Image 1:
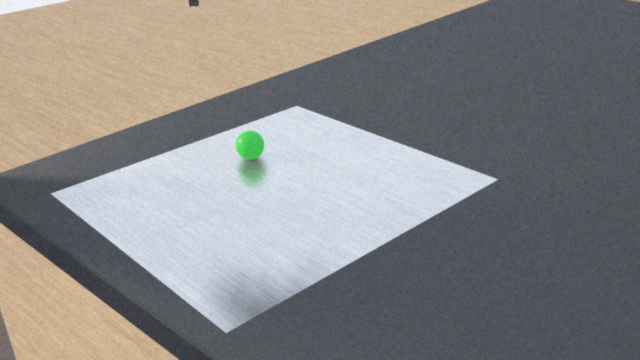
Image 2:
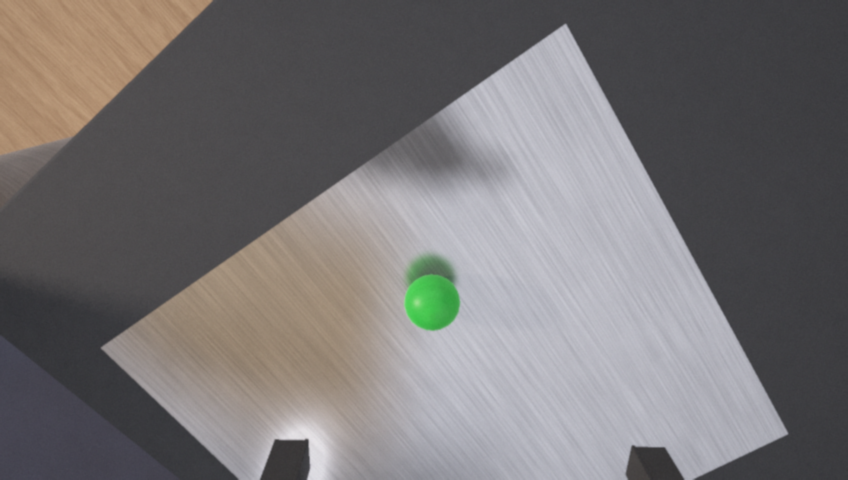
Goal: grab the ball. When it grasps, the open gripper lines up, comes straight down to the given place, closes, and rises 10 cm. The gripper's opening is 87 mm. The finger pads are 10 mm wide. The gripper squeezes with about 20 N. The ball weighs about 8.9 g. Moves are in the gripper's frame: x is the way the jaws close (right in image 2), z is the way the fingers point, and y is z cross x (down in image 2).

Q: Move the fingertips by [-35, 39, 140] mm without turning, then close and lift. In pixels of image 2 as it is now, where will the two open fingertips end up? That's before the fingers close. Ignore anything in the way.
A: [301, 320] and [459, 323]

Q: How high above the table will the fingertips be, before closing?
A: 17 mm

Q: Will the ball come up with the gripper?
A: No.
